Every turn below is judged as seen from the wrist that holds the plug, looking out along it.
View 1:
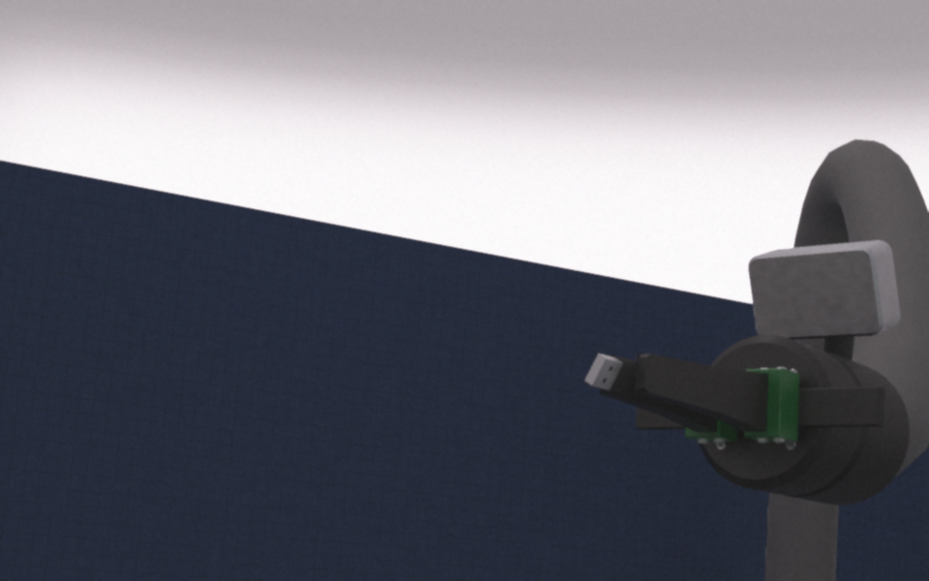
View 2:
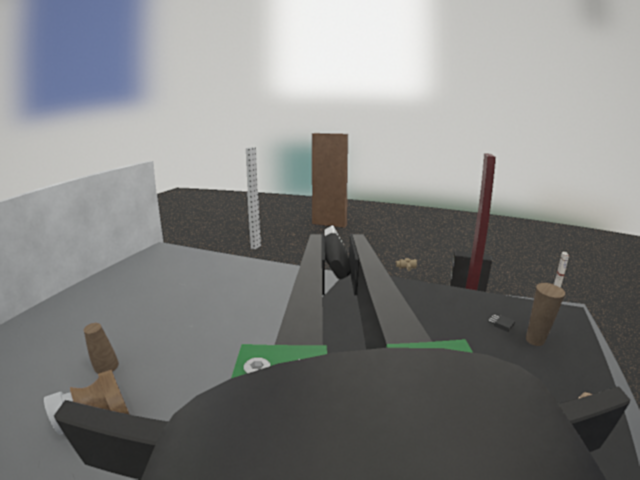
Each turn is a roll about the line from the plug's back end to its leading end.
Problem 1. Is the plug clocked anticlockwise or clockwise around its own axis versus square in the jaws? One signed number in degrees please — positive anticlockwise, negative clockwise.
+30
